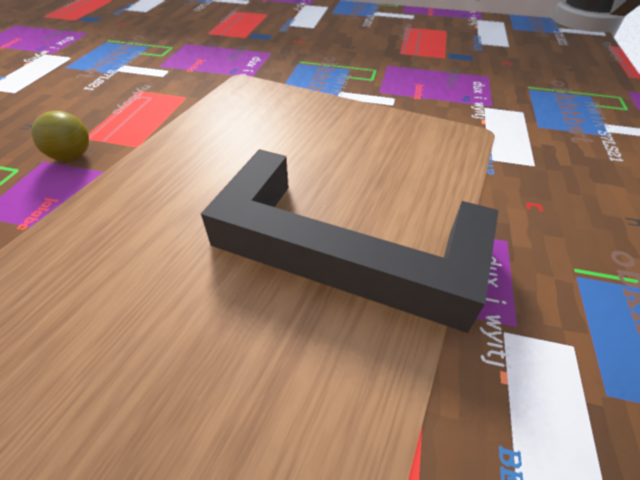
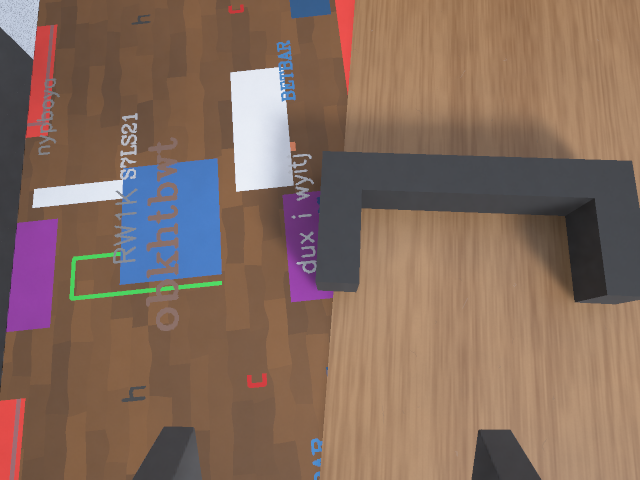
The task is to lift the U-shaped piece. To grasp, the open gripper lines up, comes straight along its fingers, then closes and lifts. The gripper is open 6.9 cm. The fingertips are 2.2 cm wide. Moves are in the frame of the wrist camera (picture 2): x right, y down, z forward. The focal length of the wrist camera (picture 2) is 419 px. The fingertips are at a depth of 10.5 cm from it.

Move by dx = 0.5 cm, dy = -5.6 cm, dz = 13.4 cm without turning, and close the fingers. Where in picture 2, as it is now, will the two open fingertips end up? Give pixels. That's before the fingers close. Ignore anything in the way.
(275, 240) and (396, 239)

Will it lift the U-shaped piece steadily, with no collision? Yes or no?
Yes

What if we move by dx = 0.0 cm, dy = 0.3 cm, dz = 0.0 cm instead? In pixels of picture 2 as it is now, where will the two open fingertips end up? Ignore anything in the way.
(199, 472) and (473, 475)

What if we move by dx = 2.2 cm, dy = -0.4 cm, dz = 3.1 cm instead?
(294, 399) and (506, 401)

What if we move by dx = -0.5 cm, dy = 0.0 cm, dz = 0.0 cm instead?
(181, 460) and (454, 463)

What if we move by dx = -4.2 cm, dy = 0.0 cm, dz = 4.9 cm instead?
(124, 391) and (310, 392)

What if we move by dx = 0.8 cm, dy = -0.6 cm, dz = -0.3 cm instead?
(228, 443) and (511, 446)

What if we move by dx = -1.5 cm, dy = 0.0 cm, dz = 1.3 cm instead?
(160, 436) and (403, 439)

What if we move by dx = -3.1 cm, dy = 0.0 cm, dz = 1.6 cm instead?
(107, 432) and (343, 434)
